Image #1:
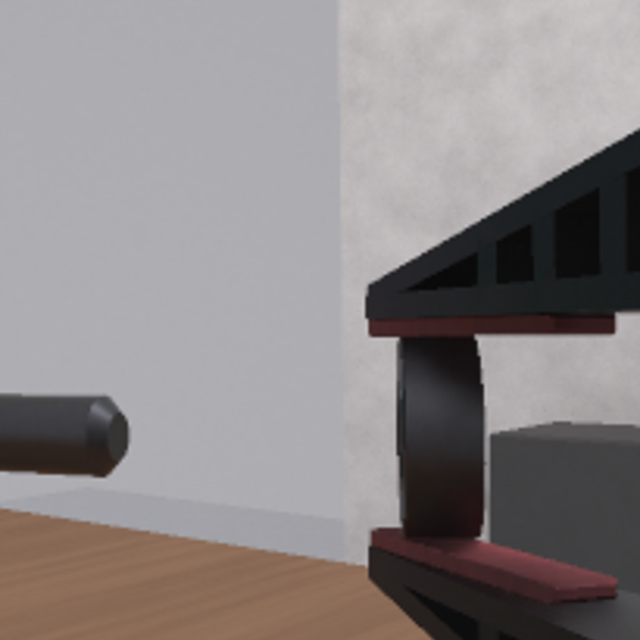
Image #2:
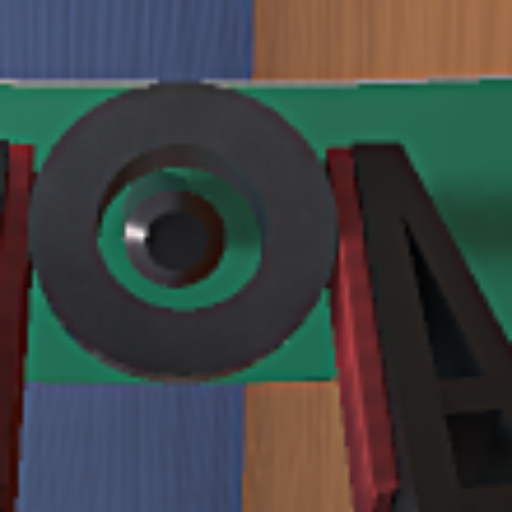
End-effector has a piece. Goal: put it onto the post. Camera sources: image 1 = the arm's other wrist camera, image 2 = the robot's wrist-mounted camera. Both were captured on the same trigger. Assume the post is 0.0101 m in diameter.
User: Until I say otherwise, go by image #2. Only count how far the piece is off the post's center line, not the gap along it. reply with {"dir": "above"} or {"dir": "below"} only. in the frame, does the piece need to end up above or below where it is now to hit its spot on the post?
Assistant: {"dir": "below"}

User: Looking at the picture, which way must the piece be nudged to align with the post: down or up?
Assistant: Down

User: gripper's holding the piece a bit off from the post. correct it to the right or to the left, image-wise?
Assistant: to the right

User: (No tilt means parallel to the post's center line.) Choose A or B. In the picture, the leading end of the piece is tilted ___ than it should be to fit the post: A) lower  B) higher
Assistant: A
